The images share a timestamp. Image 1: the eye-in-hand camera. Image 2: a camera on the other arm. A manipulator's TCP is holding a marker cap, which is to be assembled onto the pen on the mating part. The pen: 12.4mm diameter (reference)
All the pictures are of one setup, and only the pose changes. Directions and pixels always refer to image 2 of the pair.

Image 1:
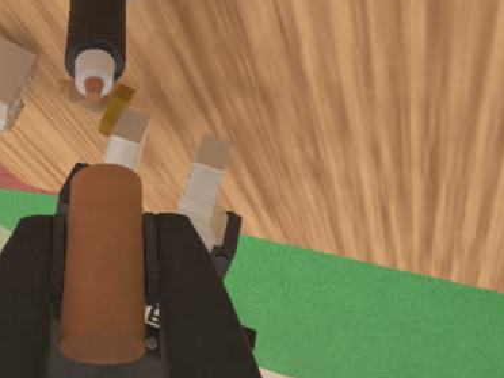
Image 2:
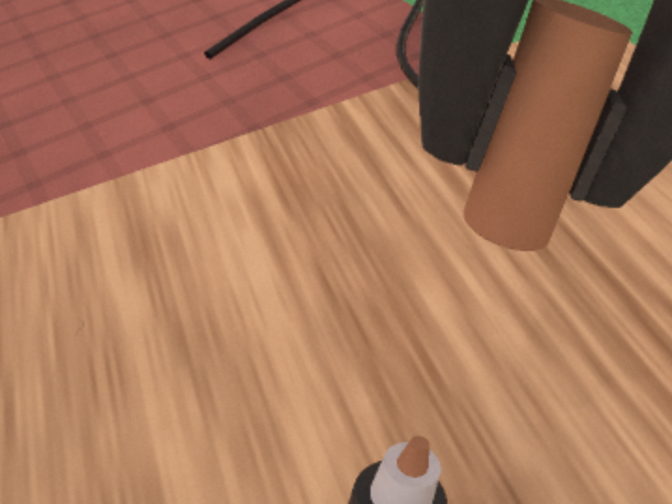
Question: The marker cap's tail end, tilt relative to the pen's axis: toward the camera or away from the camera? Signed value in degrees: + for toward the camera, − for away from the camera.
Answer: -1
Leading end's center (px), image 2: [506, 226]

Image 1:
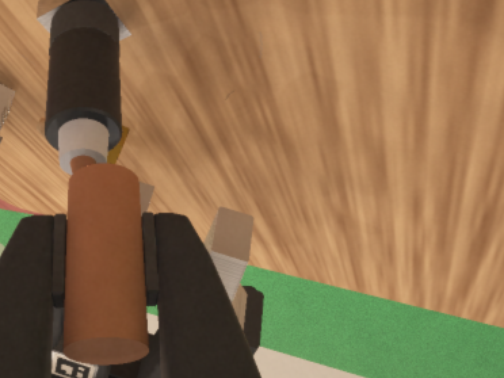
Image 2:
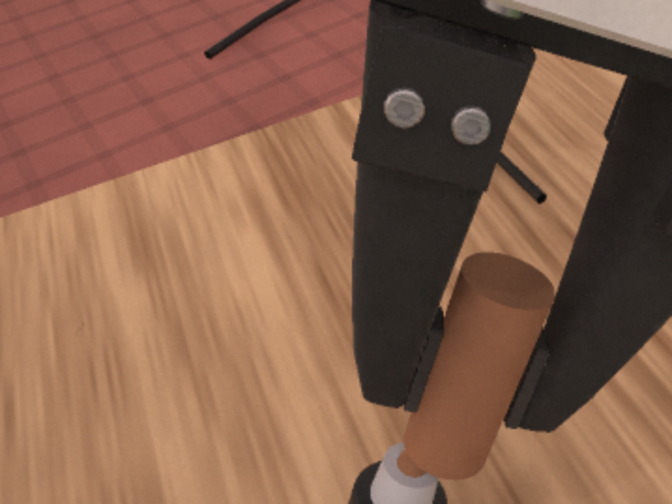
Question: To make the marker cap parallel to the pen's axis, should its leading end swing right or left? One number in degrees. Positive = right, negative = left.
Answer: 0
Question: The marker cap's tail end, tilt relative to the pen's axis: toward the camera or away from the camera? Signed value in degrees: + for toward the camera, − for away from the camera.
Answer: 0
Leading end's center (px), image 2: [445, 446]

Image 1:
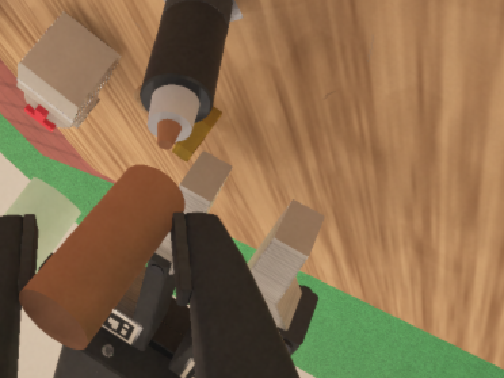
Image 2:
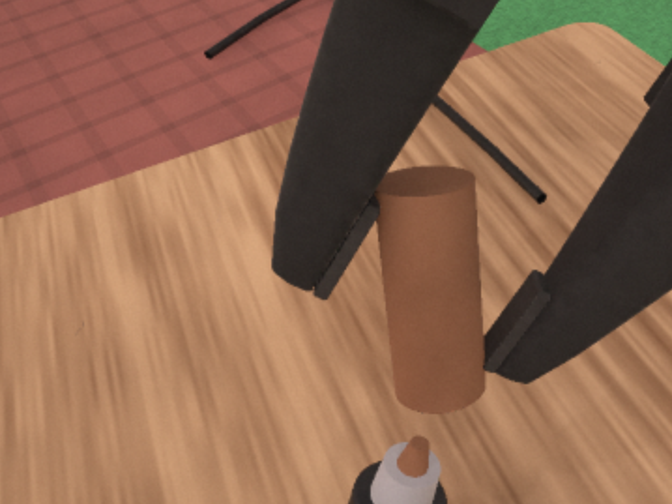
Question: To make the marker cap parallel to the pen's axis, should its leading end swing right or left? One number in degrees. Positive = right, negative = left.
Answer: -21
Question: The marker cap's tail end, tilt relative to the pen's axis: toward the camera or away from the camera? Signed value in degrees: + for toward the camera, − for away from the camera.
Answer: -3
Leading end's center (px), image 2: [440, 387]

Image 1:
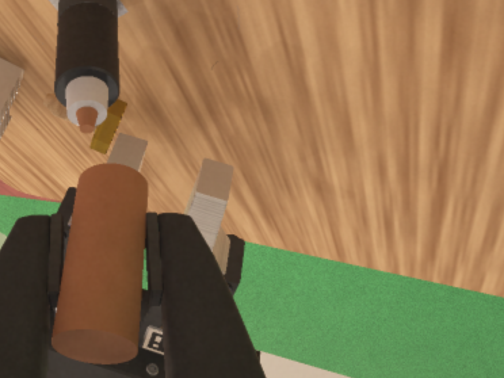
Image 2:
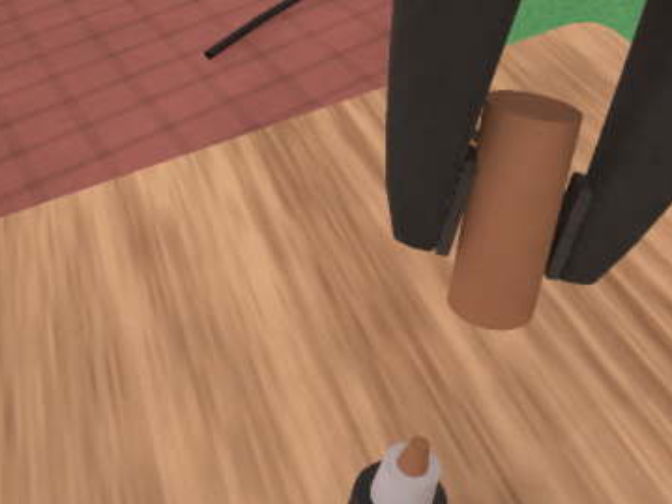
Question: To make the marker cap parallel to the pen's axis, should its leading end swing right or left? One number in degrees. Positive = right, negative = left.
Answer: -7
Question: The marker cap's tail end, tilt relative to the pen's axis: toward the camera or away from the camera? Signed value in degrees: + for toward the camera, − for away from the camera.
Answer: -1
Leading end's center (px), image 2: [490, 306]

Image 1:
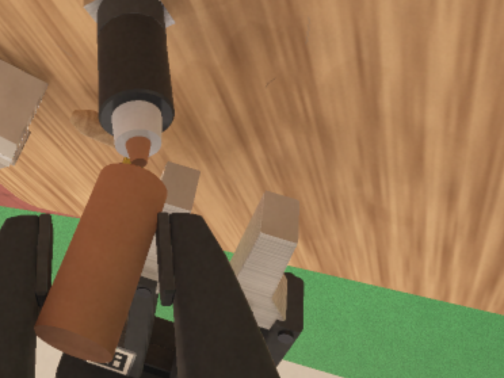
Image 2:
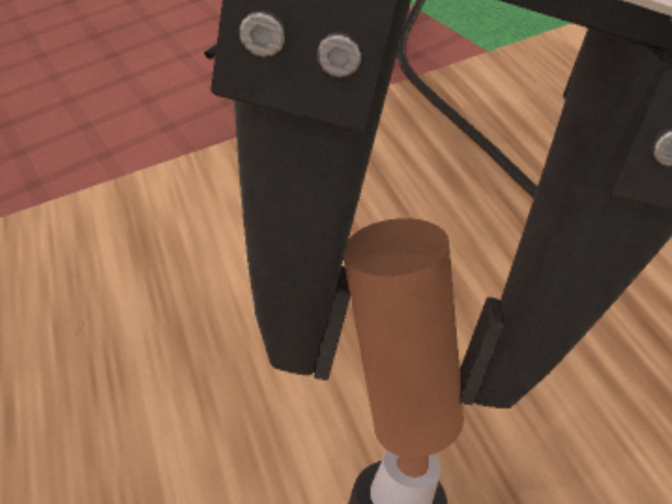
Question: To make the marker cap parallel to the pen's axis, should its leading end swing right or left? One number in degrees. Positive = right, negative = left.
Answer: -19
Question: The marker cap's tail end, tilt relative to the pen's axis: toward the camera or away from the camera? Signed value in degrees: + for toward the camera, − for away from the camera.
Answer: 7
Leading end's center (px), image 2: [419, 423]
